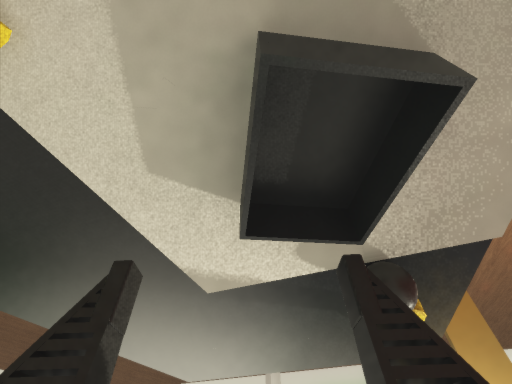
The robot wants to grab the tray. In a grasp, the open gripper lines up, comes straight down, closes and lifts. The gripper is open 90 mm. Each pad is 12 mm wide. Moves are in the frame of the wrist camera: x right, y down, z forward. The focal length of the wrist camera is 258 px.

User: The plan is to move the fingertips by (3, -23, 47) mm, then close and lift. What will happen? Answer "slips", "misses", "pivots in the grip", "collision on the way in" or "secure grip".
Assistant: misses

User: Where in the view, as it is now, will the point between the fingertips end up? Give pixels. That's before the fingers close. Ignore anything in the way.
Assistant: (248, 208)

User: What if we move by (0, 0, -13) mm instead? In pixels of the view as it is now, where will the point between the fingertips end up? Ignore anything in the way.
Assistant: (236, 275)

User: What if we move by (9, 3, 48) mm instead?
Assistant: (257, 249)

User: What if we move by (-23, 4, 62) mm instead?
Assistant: (211, 245)

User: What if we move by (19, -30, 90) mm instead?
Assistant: (270, 196)
